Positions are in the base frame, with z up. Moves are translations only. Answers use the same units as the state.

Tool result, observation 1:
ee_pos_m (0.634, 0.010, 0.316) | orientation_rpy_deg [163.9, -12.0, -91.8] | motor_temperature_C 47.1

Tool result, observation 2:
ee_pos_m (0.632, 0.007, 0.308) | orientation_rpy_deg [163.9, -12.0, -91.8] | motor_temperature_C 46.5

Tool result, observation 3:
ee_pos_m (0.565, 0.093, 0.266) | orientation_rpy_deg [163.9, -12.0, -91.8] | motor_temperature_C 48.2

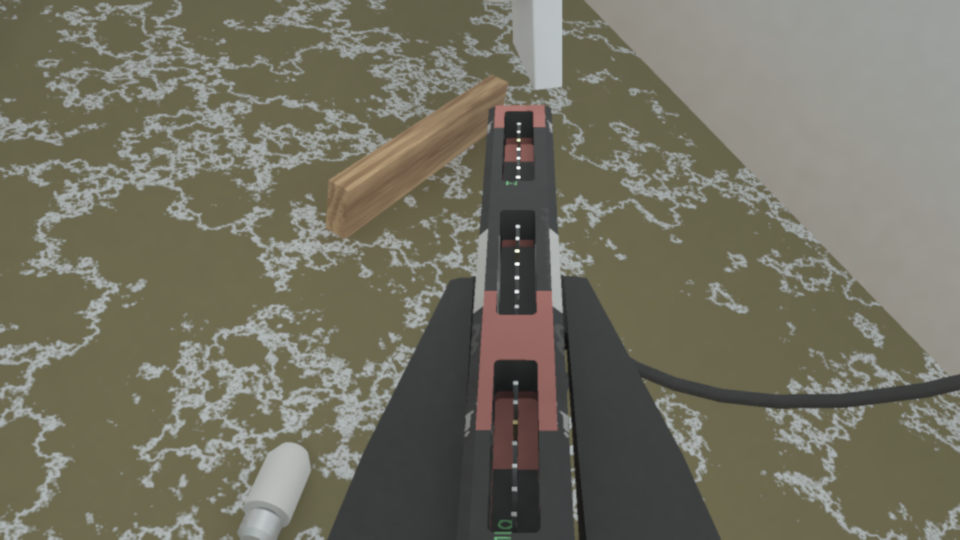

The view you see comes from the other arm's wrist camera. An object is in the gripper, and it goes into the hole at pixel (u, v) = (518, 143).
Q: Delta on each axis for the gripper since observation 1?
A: (-0.069, 0.083, -0.050)

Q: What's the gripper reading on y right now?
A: 0.093
